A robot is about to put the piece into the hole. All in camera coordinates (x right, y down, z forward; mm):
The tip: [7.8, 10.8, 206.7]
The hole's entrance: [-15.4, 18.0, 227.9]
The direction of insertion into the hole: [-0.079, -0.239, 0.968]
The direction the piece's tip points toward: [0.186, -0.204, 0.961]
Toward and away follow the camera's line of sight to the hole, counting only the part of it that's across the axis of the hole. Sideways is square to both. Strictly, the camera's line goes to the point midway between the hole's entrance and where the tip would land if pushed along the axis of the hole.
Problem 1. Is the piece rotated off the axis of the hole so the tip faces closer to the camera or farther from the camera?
farther

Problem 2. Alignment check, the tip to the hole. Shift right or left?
left

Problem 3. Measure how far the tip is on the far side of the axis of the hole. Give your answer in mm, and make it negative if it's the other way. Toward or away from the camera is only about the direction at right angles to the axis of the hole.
-7.7

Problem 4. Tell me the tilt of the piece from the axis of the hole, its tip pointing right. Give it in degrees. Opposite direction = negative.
15
